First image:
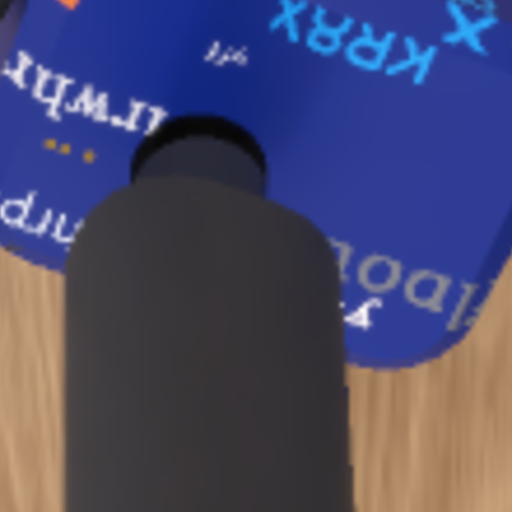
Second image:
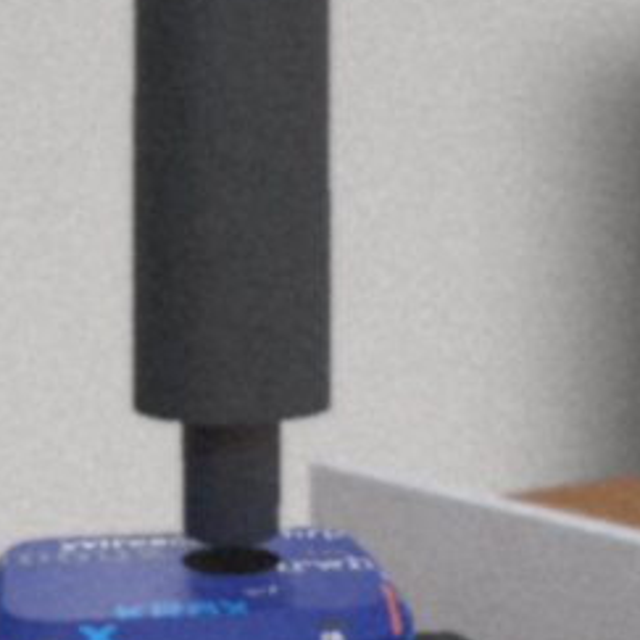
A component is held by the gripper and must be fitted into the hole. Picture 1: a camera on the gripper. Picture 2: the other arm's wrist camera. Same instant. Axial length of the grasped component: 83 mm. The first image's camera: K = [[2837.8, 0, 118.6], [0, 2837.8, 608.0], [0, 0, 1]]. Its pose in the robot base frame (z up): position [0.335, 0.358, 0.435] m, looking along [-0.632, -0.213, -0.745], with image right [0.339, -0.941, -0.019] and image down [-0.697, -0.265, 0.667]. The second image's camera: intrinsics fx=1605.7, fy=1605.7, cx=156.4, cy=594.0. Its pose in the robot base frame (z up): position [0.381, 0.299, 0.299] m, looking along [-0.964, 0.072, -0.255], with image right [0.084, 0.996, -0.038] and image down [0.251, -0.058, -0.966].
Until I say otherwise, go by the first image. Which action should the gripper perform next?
It's lined up and straight, so push it straight in.
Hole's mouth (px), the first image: [198, 175]
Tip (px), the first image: [199, 194]
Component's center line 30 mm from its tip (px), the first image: [206, 428]
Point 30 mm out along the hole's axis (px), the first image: [206, 404]
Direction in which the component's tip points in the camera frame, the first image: [0.01, -0.61, 0.80]
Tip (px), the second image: [231, 532]
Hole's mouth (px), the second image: [231, 559]
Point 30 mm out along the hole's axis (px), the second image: [231, 247]
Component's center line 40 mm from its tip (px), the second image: [231, 102]
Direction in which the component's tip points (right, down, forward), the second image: [0.01, 0.94, 0.33]
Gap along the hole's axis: 2.8 mm
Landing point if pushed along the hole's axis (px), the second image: [231, 559]
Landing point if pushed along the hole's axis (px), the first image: [198, 175]
